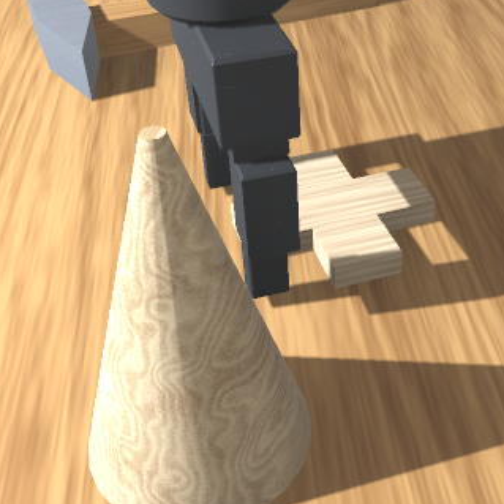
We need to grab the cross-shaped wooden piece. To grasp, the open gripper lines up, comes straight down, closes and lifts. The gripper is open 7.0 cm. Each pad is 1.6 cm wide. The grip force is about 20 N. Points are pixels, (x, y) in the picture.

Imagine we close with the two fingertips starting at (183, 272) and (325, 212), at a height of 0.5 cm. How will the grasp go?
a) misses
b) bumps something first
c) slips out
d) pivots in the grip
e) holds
b
